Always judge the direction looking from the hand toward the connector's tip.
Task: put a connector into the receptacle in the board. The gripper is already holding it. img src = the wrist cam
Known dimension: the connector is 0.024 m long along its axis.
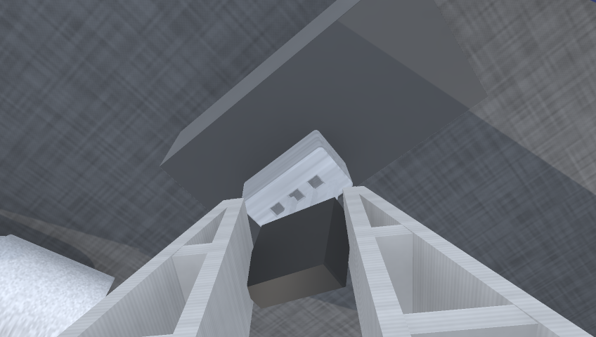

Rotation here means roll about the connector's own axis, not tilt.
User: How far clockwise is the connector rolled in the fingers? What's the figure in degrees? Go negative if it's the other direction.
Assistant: -27.8
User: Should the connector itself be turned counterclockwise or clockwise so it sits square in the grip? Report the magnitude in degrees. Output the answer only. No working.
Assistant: clockwise, 27.8°
